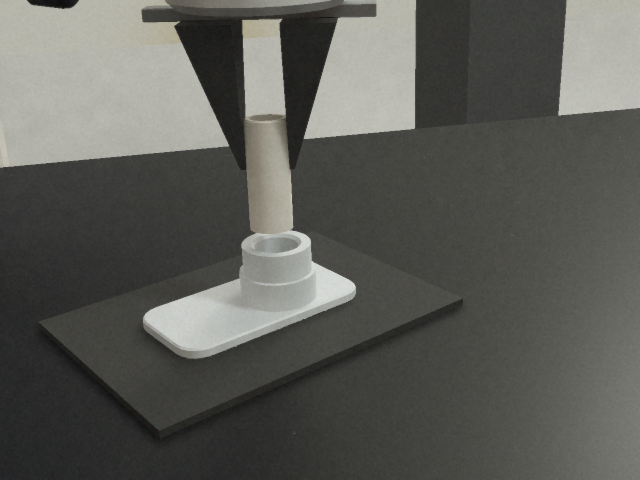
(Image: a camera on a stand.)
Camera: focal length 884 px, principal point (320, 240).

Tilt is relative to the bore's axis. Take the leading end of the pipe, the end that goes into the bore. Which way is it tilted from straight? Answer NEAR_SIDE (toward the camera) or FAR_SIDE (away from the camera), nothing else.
NEAR_SIDE
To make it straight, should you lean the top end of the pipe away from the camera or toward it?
toward
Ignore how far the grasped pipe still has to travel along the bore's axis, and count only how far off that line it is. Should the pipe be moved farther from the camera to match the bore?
Yes
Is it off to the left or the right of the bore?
left
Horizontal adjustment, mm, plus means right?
1.7 mm
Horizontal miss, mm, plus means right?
-1.7 mm
